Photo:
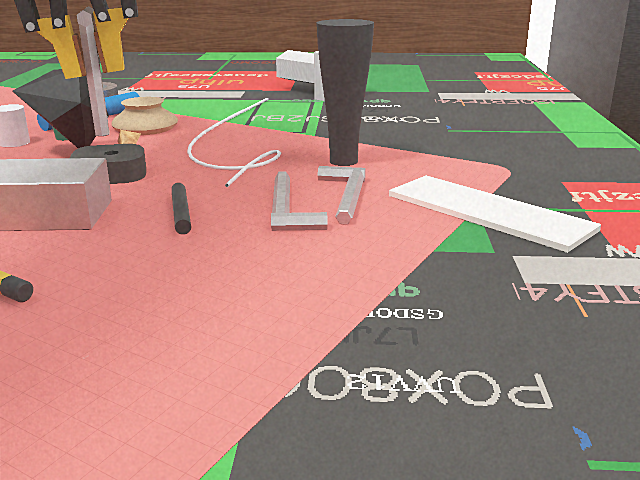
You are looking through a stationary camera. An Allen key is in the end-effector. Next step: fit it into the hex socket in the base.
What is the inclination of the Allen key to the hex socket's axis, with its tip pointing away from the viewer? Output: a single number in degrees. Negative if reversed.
-1

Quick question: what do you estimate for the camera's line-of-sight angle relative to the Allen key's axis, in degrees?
76°

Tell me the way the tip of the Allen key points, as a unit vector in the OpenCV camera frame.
[0.02, 0.92, 0.40]

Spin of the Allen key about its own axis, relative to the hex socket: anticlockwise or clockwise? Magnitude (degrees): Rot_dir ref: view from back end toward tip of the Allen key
Can't tell exactly from this view: probably between 8° clockwise and 22° anticlockwise. A closer look or another angle would help.

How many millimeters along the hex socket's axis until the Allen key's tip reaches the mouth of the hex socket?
11.6 mm

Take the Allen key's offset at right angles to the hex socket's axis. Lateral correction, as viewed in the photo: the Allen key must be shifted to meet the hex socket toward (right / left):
Right

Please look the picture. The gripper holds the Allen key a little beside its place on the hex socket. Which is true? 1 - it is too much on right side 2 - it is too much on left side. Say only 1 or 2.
2

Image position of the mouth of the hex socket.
(111, 152)

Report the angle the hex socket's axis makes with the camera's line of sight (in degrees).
74°

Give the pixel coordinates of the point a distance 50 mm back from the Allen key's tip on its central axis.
(90, 51)

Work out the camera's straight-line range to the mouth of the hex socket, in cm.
43.6 cm

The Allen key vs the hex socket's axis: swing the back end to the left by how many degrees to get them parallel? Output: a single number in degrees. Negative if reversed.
0

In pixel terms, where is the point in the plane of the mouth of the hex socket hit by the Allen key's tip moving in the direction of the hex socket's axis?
(105, 153)

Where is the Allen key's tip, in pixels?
(102, 134)

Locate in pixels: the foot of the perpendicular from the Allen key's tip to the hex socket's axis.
(108, 134)
